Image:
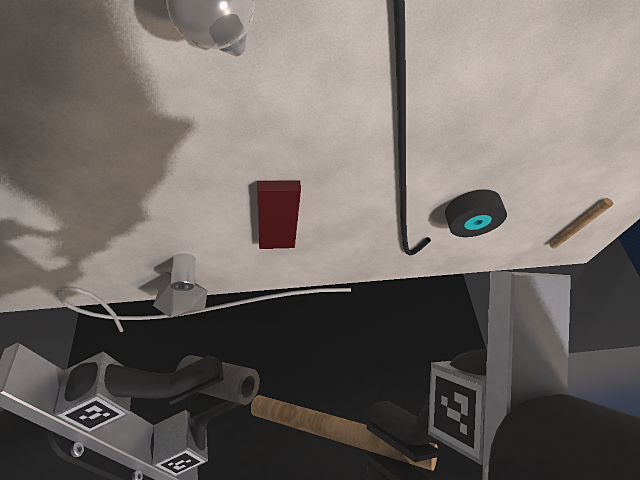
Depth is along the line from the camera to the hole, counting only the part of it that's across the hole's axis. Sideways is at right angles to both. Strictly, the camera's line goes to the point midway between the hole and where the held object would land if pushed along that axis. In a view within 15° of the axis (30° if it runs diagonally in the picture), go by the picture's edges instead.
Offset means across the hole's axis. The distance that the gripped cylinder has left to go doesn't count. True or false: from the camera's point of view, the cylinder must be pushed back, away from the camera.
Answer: True
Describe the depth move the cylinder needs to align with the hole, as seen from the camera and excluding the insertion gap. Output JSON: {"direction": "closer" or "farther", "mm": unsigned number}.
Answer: {"direction": "farther", "mm": 4.8}
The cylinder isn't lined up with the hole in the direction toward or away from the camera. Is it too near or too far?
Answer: Too near
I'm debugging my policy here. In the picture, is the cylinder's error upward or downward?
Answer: Downward
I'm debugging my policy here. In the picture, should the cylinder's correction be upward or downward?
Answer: Upward
